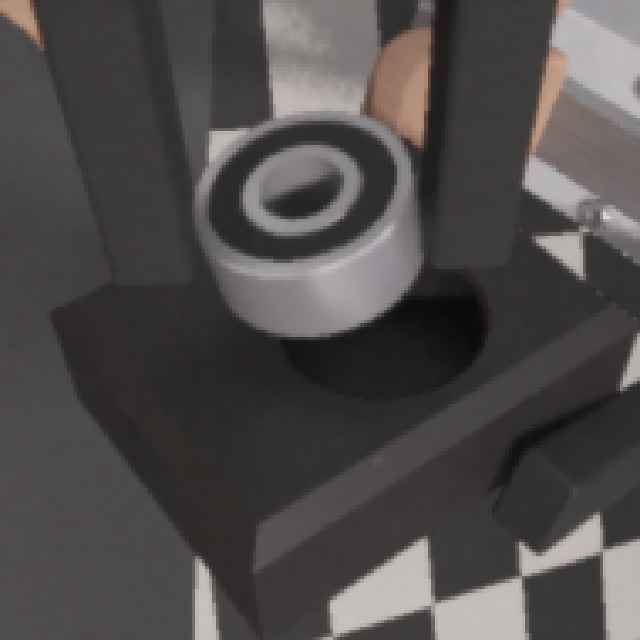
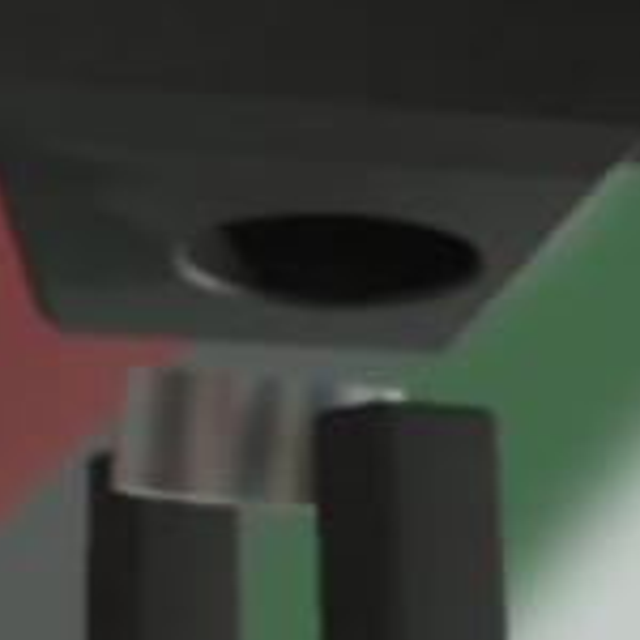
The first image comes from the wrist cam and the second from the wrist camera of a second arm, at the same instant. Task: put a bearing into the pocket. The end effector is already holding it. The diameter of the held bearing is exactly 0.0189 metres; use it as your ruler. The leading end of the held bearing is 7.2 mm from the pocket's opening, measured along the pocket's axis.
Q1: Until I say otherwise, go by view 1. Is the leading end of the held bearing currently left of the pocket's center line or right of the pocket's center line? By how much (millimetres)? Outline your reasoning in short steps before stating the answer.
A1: Leading end at [319, 251], pocket at [379, 312]
Gap along the axis ≈ 7.2 mm
Pushed straight in, it lands at [321, 307]
Its miss has a component of 58.5 px left
Scale that way ≈ 10.64 px/mm
Offset = 58.5 / 10.64 = 5.5 mm
Answer: Left, 5.5 mm
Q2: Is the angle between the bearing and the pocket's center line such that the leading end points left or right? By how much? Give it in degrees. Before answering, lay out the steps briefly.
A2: Leading end at [319, 251]
10 mm back along its center line: [294, 167]
If it were straight, that would be at [316, 160]
The difference has a component of 21.2 px left
At about 12.4 px/mm, that's 21.2 / 12.4 = 1.7 mm
Its rear end leans asin(1.7 / 10) = 10° that way, so its leading end points right
Answer: Right, 10°
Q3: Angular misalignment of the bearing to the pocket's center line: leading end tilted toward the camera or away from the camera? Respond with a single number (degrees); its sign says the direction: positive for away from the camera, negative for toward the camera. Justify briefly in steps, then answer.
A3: Leading end at [319, 251]
10 mm back along its center line: [294, 167]
If it were straight, that would be at [316, 160]
The difference has a component of 5.7 px toward the camera
At about 8.08 px/mm, that's 5.7 / 8.08 = 0.7 mm
Its rear end leans asin(0.7 / 10) = 4° that way, so its leading end points away from the camera
Answer: 4
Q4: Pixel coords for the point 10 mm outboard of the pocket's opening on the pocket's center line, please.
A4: [382, 232]
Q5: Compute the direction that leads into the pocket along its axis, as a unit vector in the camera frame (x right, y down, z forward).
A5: [0.02, 0.59, 0.81]
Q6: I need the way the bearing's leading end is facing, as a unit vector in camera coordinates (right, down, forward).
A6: [0.20, 0.52, 0.83]
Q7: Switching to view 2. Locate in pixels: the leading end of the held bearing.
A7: [263, 382]
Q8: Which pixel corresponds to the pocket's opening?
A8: [330, 266]
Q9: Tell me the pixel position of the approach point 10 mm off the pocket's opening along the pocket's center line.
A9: [326, 415]
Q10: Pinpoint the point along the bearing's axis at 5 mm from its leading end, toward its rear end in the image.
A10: [255, 456]
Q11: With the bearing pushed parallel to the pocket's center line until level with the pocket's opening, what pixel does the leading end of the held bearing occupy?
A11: [266, 280]
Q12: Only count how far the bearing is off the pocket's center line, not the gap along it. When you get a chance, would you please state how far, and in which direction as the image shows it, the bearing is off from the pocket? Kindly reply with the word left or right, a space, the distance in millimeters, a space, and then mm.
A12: left 4.2 mm
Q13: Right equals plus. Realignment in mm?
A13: 4.2 mm
